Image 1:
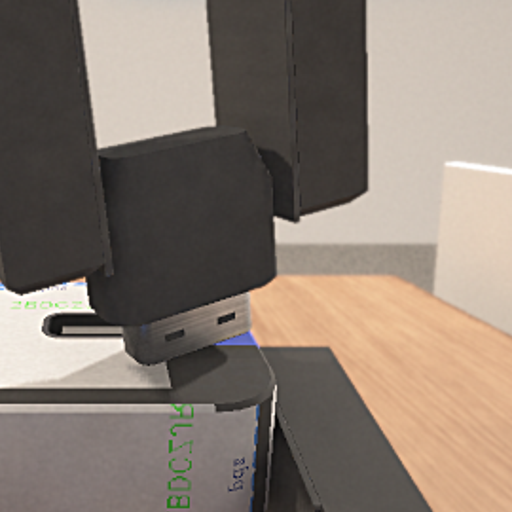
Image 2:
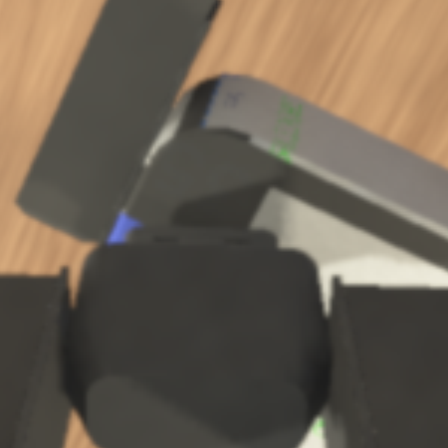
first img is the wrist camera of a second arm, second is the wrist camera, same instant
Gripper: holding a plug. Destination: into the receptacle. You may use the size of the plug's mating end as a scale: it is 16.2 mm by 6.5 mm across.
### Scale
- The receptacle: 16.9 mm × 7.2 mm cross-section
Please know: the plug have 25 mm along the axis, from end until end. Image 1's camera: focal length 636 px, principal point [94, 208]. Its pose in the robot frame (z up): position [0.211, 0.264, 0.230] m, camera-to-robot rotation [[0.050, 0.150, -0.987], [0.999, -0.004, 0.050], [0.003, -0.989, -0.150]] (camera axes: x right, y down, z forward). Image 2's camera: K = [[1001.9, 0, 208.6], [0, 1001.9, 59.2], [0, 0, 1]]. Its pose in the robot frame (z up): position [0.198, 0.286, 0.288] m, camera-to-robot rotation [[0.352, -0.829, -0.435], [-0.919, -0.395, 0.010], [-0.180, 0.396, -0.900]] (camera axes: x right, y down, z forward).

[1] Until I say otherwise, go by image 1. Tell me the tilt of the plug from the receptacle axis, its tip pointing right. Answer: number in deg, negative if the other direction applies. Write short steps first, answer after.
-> Tip at [189, 338]
20 mm back along its center line: [173, 184]
If it were straight, that would be at [194, 181]
The difference has a component of 21.6 px left
At about 8.62 px/mm, that's 21.6 / 8.62 = 2.5 mm
Its back end leans asin(2.5 / 20) = 7° that way, so its tip points right
Final answer: +7

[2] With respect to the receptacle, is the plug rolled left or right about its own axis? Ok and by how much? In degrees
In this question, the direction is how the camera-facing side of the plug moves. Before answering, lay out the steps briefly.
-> Across its tip, its midline runs from [131, 358] to [242, 320]
Matched to the receptacle, that would run from [124, 346] to [253, 331]
So it's rolled about 23° right
Final answer: right, 23°

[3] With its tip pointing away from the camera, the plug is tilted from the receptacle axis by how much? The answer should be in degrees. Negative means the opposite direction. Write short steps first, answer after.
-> If it were straight, the plug would be seen about 65° from end-on
It's seen about 62° from end-on
Its back end leans 65 - 62 = 3° closer to the camera, so its tip points farther from the camera
Final answer: +3

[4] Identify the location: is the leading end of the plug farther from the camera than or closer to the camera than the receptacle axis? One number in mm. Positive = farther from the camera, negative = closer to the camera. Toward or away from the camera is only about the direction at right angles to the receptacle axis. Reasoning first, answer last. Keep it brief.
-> Image 1: tip at [189, 338], receptacle at [109, 324]
Image 2: tip at [201, 253], receptacle at [257, 335]
Let g be the gap along the axis, d the offset away from image 1's camera, and s the offset to the right in image 1
s ≈ 10.3 mm
In image 1 it looks -1.6 mm out along the axis: 0.91 g + 0.41 d - 0.03 s = -1.6
In image 2 it looks -7.1 mm out along the axis: 0.57 g + 0.76 d - 0.32 s = -7.1
Solving: g = 1.3 mm, d = -6.0 mm
Final answer: -6.0

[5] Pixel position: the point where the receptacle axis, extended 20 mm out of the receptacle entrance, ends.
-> [110, 180]

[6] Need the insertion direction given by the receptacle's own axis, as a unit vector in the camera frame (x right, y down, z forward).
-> [0.00, 0.97, 0.24]

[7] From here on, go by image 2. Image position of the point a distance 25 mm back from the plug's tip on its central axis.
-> [196, 416]

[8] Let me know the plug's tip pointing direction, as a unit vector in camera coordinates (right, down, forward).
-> [0.01, -0.35, 0.94]

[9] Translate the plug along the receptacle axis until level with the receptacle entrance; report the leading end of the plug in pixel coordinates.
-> [203, 247]

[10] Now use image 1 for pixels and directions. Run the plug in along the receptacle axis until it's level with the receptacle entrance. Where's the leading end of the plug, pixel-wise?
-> [188, 347]
